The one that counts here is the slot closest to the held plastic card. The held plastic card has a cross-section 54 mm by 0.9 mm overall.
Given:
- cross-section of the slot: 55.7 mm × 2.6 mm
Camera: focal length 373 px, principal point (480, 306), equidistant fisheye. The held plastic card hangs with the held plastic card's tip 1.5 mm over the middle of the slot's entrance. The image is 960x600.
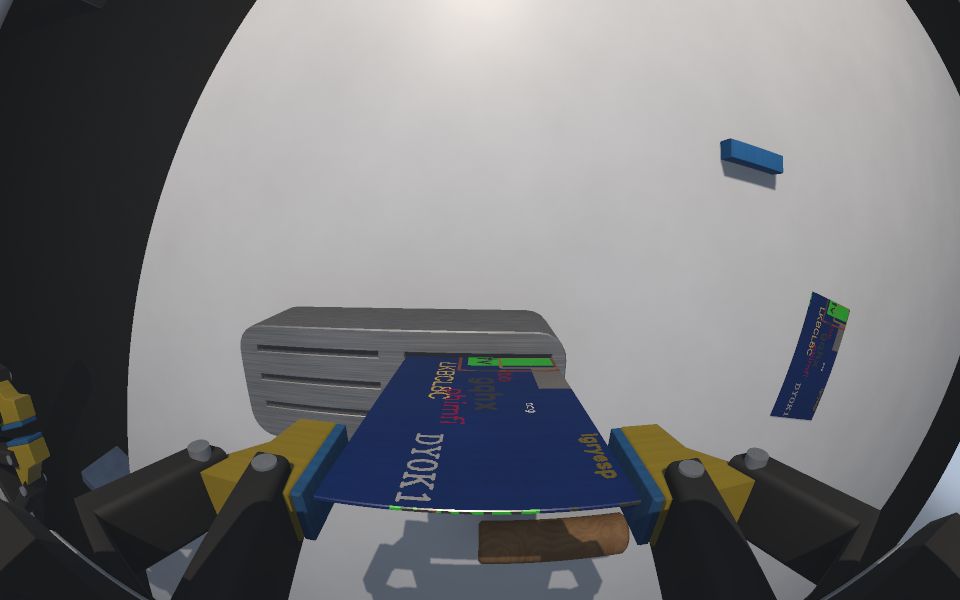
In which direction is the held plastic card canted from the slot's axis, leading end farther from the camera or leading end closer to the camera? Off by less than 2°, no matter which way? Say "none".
Farther

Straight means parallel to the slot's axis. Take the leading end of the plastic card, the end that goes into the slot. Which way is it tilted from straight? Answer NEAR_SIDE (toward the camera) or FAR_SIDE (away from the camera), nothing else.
FAR_SIDE

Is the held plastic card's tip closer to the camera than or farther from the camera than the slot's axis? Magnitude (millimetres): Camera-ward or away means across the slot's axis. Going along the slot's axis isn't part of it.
0.1 mm closer

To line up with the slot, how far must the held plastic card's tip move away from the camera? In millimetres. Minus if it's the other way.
0.1
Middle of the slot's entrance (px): (477, 357)
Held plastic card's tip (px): (479, 358)
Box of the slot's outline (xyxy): [404, 352, 552, 361]
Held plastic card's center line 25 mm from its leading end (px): (478, 381)
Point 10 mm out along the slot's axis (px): (477, 367)
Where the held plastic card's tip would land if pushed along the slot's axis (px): (479, 357)
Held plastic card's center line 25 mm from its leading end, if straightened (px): (478, 386)
